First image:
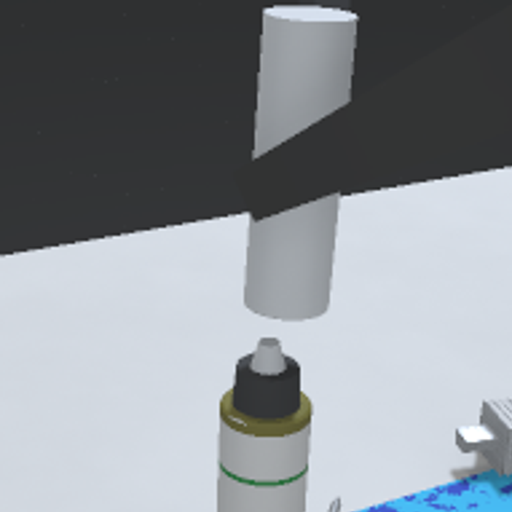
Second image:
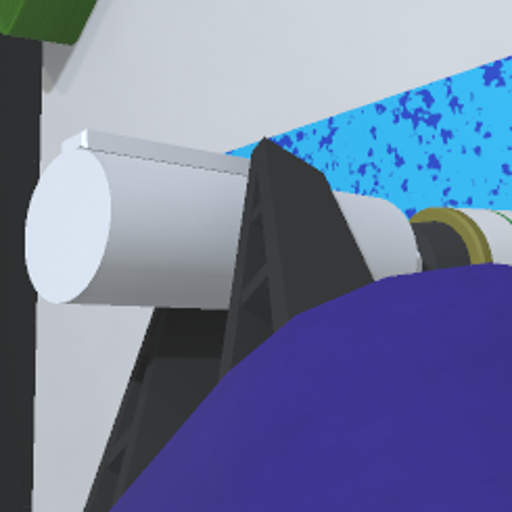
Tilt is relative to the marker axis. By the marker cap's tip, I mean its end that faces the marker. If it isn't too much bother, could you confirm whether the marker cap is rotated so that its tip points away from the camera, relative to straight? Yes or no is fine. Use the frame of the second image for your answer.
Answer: Yes

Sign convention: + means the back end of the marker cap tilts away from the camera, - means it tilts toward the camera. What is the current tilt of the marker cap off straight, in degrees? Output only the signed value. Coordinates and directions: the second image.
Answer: -3

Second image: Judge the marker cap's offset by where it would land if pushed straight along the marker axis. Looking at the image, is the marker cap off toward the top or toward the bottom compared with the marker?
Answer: It's off toward the top of the image.

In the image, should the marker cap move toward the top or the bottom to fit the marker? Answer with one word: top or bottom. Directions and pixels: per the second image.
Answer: bottom

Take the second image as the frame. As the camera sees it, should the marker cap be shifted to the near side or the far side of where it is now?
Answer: the far side

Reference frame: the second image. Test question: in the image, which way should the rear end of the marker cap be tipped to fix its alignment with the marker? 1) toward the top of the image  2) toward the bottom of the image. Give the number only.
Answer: 2

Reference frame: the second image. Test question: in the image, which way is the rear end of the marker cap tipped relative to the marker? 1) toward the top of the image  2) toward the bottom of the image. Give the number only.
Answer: 1
